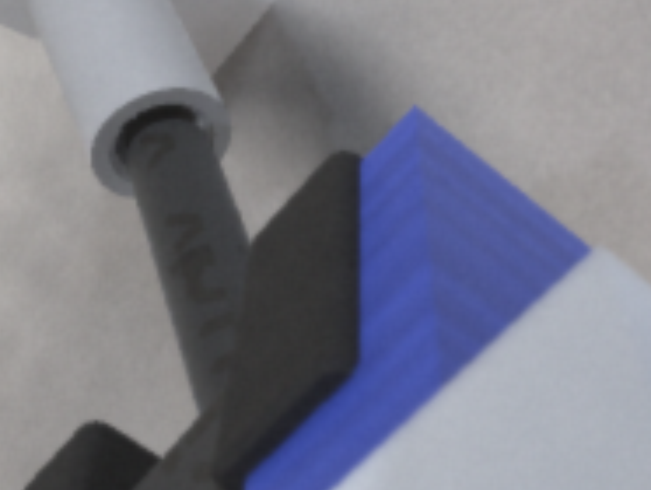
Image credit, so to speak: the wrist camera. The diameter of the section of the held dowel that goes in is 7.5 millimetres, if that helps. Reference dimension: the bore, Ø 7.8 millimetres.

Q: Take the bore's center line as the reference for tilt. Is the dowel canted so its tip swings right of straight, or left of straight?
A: Right
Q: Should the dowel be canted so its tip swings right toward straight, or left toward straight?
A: Left
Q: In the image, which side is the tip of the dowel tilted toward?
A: Right
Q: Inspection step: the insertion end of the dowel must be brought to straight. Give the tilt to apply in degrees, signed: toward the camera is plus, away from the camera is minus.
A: 10.2°
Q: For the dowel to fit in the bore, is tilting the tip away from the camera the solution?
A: No
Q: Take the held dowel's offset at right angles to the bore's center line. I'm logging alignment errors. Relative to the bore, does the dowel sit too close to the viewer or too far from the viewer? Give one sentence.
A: It sits too close to the viewer.
